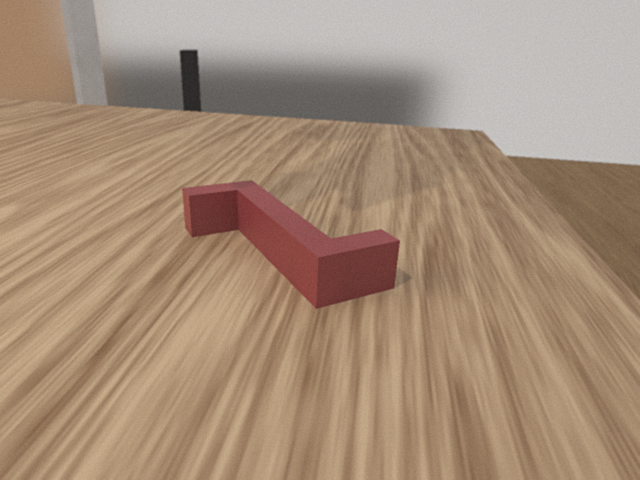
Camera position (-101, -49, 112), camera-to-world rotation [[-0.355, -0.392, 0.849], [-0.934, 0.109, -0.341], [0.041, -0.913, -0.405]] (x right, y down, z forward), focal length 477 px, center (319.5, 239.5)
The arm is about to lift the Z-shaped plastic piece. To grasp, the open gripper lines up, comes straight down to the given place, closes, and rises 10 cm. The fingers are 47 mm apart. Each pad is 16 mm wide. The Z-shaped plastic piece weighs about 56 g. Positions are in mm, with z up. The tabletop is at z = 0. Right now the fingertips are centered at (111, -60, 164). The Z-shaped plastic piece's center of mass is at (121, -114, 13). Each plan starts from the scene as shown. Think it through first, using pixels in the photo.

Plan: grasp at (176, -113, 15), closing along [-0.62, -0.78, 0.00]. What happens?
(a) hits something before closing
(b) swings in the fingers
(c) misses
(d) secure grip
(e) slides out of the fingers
Open fingertips: (217, 191) and (287, 201)
Their height above the table: 15 mm
Way in: clear.
The fingers overlap it by 10 mm from their tips.
They meet a corner or a slope.
That's too steep for friction to hold.
Answer: e

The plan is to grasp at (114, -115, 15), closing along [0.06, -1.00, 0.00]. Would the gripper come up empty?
Open fingertips: (238, 241) and (324, 229)
Their height above the table: 15 mm
Way in: clear.
The fingers overlap it by 11 mm from their tips.
Width at the pads: 15 mm
Once gripped, the pads press on it head-on.
Weight: about 56 g
Center of mass: (278, 233), 7 mm horizontally from the middle of where it's gripped
The pads can hold that.
Answer: No.
